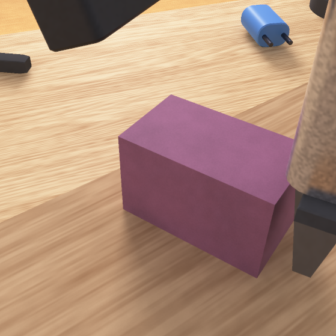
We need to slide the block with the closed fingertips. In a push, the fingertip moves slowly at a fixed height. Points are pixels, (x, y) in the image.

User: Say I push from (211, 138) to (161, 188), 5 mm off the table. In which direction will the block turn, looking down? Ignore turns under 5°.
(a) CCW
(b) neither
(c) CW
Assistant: a
